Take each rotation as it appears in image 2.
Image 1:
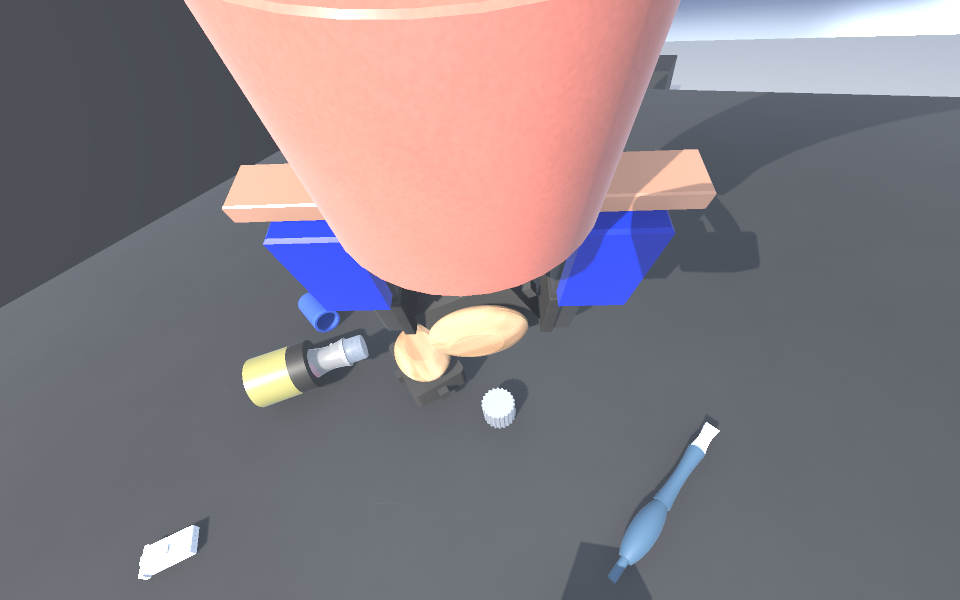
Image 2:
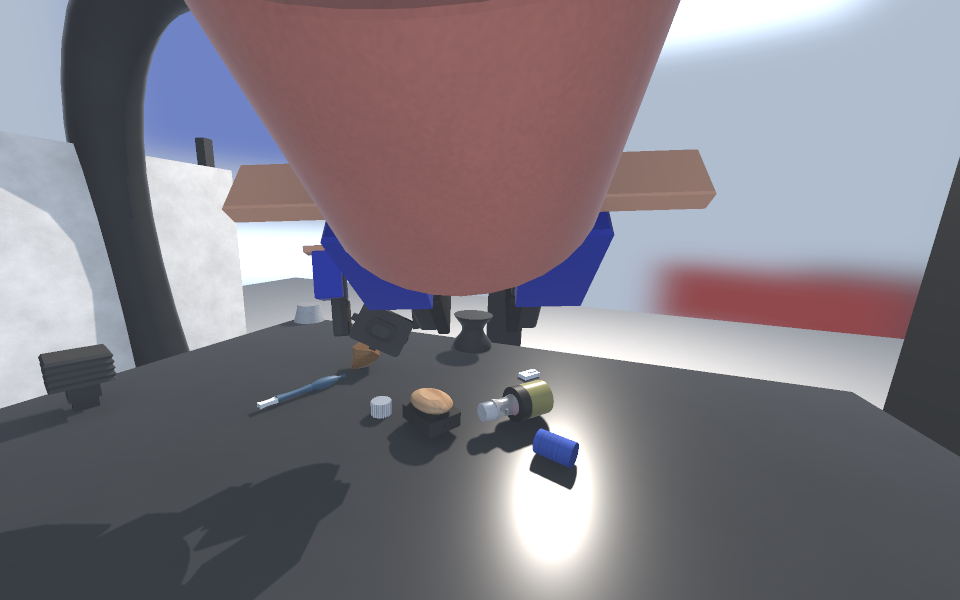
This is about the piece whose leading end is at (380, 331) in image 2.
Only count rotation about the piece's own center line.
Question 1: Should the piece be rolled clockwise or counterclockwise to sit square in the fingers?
counterclockwise
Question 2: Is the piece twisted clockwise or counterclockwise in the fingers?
clockwise
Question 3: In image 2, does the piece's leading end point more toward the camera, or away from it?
toward
